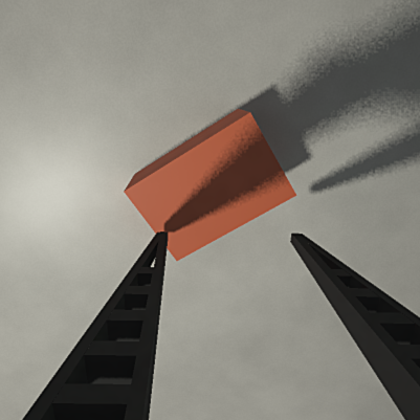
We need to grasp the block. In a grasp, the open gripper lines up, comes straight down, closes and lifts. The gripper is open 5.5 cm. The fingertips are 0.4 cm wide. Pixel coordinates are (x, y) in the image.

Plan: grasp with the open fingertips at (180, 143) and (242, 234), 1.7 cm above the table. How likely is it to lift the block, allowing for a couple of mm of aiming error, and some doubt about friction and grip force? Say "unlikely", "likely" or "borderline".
likely
